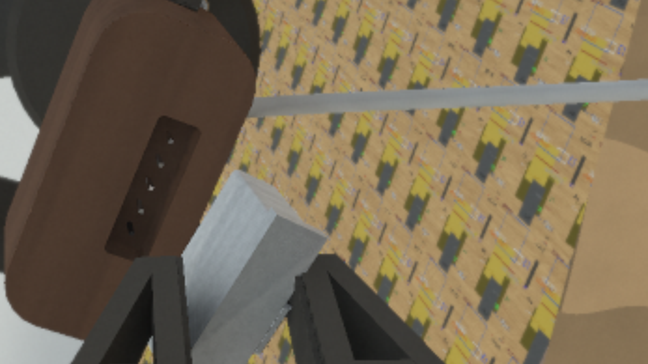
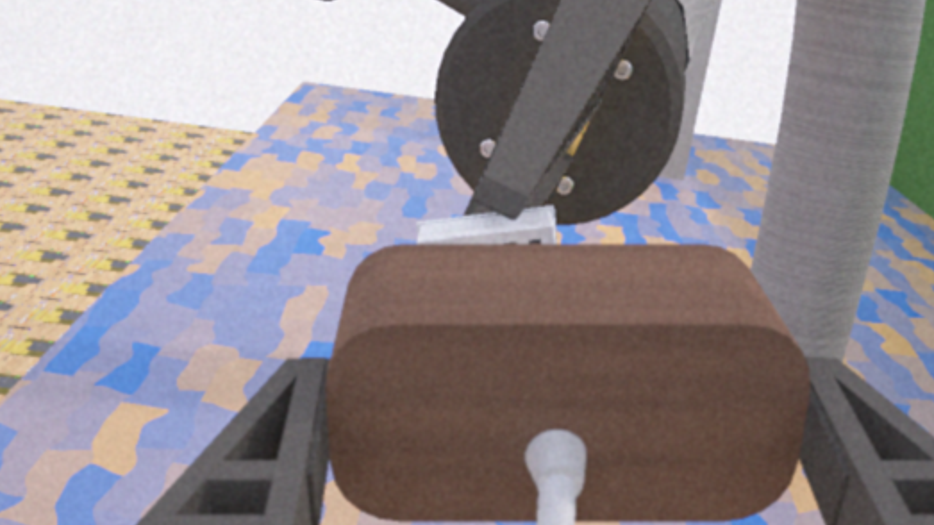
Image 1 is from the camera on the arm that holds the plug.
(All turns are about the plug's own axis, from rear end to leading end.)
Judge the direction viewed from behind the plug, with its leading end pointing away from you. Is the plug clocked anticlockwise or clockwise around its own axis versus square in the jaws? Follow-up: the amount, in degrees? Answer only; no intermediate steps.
31° clockwise
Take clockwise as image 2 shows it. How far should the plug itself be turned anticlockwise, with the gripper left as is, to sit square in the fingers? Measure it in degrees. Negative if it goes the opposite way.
-31
